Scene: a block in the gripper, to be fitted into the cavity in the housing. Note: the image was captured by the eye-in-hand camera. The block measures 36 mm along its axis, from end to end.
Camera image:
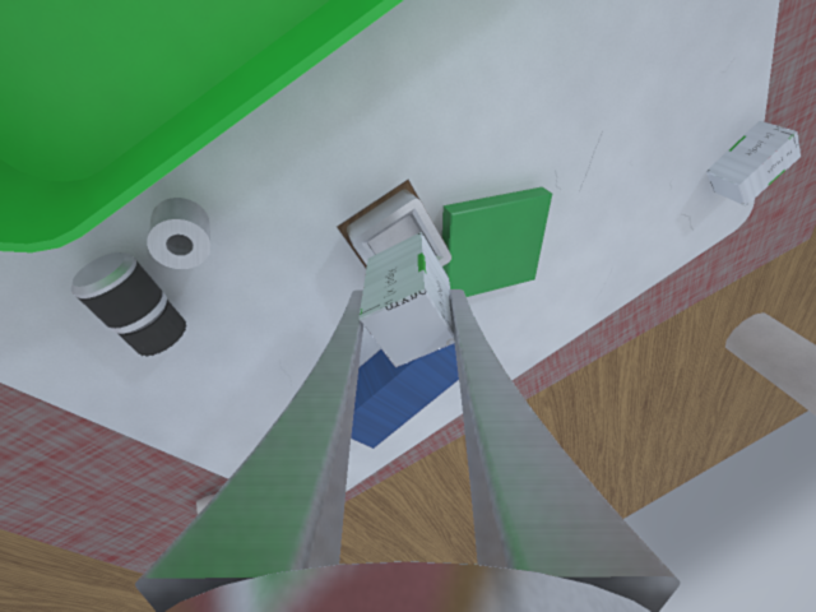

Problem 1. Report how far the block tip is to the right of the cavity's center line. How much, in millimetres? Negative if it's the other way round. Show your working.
Tip at (409, 267), cavity at (403, 250)
Gap along the axis ≈ 25.7 mm
Pushed straight in, it lands at (392, 244)
Its miss has a component of 11.2 px left
Scale that way ≈ 2.44 px/mm
Offset = 11.2 / 2.44 = 4.6 mm
Answer: -4.6
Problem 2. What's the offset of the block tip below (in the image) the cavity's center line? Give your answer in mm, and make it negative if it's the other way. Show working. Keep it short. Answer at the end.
Tip at (409, 267), cavity at (403, 250)
Gap along the axis ≈ 25.7 mm
Pushed straight in, it lands at (392, 244)
Its miss has a component of 6.7 px toward the top of the picture
Scale that way ≈ 2.38 px/mm
Offset = 6.7 / 2.38 = 2.8 mm
Answer: -2.8
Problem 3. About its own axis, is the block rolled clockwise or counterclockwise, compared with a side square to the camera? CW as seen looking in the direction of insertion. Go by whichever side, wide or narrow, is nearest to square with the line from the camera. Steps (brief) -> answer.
Across its tip, its midline runs from (384, 279) to (434, 255)
Square to the camera, that would run from (380, 267) to (437, 267)
So it's rolled about 29° counterclockwise
Answer: Counterclockwise
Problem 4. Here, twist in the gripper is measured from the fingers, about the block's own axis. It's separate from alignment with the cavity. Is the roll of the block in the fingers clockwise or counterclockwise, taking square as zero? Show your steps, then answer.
Across its tip, its midline runs from (384, 279) to (434, 255)
Square in the fingers, that would run from (380, 268) to (437, 267)
So it's rolled about 29° counterclockwise
Answer: Counterclockwise
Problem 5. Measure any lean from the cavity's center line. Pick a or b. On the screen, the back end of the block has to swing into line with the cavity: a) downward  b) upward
b
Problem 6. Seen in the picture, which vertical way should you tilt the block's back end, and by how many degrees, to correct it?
Up, 8°
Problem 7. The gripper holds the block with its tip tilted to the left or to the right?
The tip is tilted to the right.
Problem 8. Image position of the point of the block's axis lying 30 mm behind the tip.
(409, 319)
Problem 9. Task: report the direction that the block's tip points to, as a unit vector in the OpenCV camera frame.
[0.00, -0.57, 0.82]
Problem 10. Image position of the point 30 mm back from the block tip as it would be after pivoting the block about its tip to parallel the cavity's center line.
(435, 305)
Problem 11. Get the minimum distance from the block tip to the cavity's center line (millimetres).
5.4 mm
